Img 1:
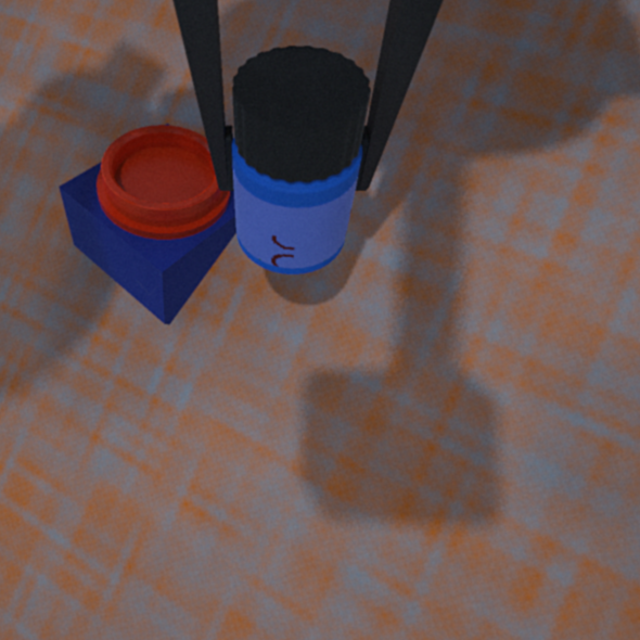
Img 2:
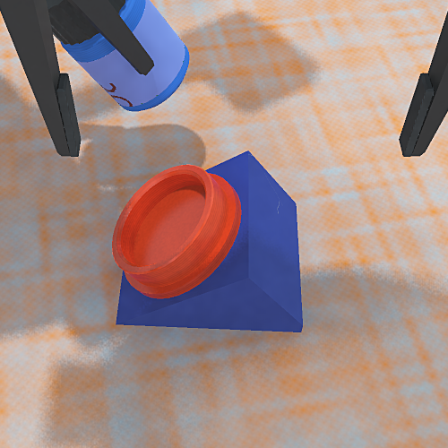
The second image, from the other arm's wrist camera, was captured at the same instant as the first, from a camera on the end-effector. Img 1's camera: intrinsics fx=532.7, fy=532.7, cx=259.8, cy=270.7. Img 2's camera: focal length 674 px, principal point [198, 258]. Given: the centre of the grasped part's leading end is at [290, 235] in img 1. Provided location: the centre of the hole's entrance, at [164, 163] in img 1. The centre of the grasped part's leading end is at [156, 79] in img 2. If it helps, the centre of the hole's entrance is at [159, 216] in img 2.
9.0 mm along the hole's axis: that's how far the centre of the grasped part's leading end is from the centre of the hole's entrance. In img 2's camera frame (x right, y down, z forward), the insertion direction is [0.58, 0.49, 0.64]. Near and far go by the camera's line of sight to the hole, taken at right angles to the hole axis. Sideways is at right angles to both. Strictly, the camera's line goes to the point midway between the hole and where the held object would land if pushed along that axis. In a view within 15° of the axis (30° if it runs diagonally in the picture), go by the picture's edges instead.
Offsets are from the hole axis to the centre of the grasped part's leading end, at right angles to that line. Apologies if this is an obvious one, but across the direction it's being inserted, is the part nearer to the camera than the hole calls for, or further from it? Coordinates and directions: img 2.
further

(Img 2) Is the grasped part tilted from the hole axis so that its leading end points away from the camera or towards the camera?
Away

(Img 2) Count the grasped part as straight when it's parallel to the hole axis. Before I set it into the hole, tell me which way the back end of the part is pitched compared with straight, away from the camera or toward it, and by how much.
Toward the camera by 7°

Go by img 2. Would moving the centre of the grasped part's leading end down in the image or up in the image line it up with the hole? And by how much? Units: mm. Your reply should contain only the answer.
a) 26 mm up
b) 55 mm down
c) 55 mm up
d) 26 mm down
d
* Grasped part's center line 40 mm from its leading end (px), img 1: [300, 90]
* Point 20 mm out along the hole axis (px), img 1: [162, 103]
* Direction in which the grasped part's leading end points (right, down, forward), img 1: [0.00, 0.59, 0.81]
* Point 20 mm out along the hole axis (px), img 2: [108, 173]
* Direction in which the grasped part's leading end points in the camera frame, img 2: [0.52, 0.44, 0.73]
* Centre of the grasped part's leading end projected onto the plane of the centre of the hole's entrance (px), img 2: [174, 99]
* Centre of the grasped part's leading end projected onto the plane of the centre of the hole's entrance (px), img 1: [284, 258]

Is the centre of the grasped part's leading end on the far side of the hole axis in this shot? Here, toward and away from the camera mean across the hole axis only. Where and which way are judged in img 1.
No

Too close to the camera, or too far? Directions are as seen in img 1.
Too close.

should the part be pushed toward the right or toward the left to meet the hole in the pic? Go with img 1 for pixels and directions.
toward the left

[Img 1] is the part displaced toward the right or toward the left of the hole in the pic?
toward the right
